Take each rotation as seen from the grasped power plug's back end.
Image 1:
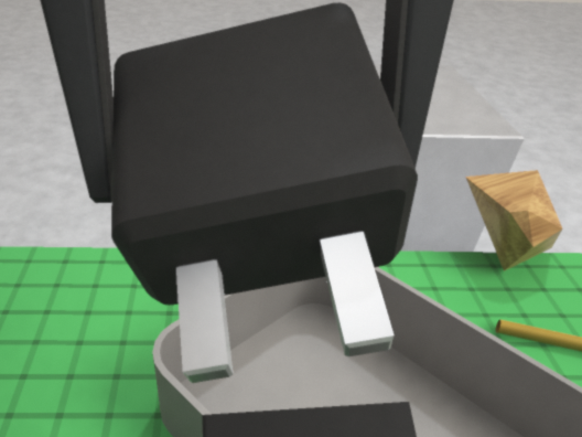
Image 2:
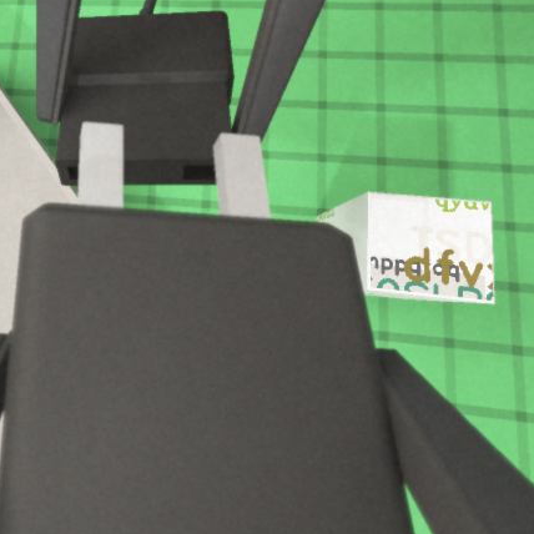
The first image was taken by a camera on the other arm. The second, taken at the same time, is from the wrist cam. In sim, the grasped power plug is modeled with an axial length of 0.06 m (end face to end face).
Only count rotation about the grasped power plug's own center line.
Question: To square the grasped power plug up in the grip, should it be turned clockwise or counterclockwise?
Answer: counterclockwise
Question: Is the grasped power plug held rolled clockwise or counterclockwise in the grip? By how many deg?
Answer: clockwise, 13°
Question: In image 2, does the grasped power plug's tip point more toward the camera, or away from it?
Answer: away
